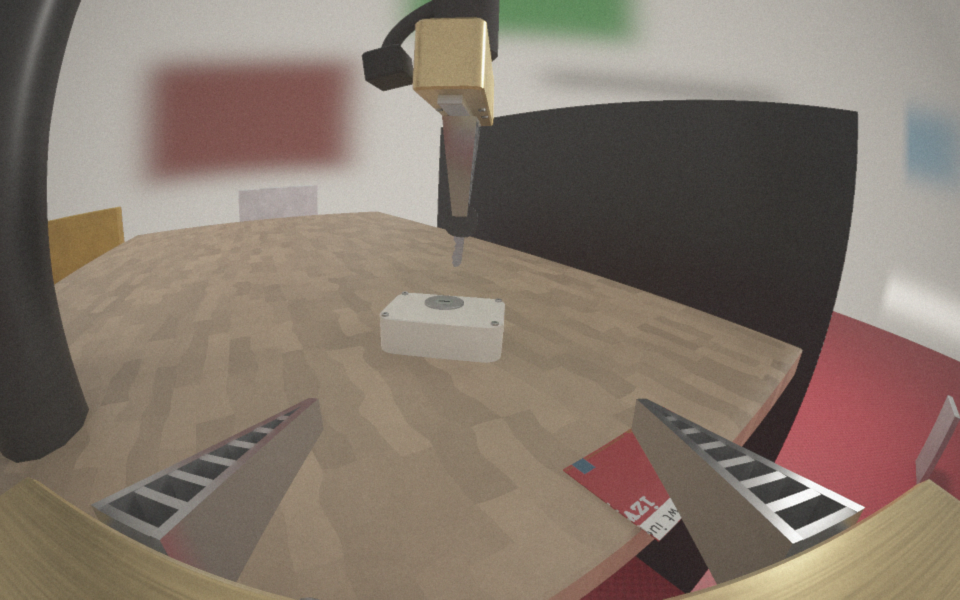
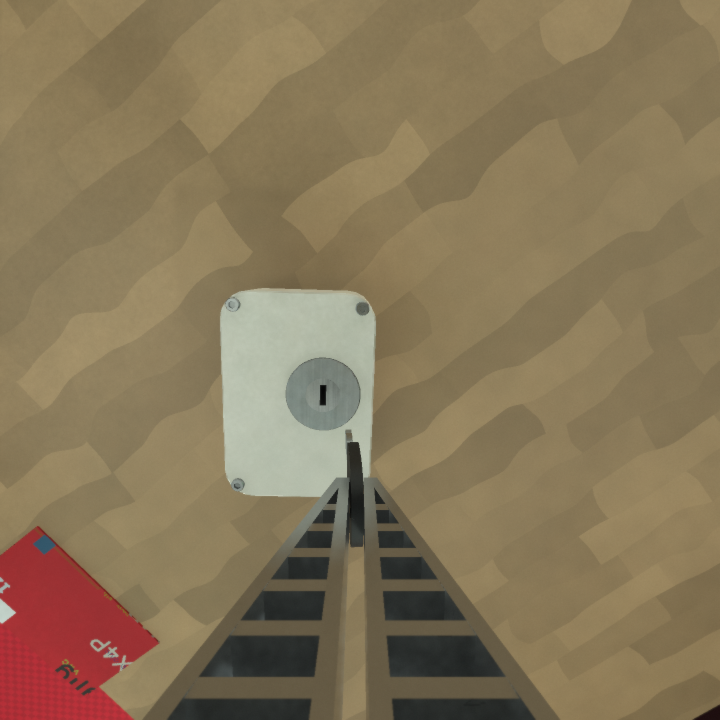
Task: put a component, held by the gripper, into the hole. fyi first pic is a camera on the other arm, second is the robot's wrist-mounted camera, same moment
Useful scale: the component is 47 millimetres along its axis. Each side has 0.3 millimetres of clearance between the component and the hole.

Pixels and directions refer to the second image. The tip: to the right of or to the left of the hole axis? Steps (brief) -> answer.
Tip at (348, 433), hole at (323, 395)
Gap along the axis ≈ 24.3 mm
Pushed straight in, it lands at (348, 411)
Its miss has a component of 27.8 px to the right
Scale that way ≈ 2.53 px/mm
Offset = 27.8 / 2.53 = 11.0 mm
Answer: right

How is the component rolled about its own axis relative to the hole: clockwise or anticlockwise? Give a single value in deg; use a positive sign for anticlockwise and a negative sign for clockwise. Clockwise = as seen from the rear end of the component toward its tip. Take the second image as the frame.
2

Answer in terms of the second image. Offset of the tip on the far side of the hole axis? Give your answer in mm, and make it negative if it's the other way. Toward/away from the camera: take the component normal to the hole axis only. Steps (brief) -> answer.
The second image: tip at (348, 433), hole at (323, 395)
The first image: tip at (455, 266), hole at (444, 301)
Let g be the gap along the axis, d the offset away from the second image's camera, and s the offset to the right in the second image
s ≈ 11.0 mm
In the second image it looks 10.6 mm out along the axis: 0.29 g + 0.95 d - 0.11 s = 10.6
In the first image it looks 25.9 mm out along the axis: 0.95 g - 0.09 d + 0.3 s = 25.9
Solving: g = 24.3 mm, d = 5.0 mm
Answer: 5.0

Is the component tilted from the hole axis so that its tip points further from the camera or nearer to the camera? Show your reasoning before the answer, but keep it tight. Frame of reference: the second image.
Tip at (348, 433)
30 mm back along its center line: (353, 482)
If it were straight, that would be at (346, 474)
The difference has a component of 7.0 px further from the camera
At about 3.4 px/mm, that's 7.0 / 3.4 = 2.1 mm
Its rear end leans asin(2.1 / 30) = 4° that way, so its tip points nearer to the camera
Answer: nearer
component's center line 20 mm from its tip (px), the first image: (458, 240)
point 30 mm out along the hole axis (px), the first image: (445, 261)
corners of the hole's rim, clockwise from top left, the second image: (319, 384), (326, 385), (326, 405), (319, 405)
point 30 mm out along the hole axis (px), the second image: (316, 421)
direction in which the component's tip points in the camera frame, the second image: [-0.08, -0.28, 0.96]
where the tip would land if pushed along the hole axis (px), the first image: (454, 297)
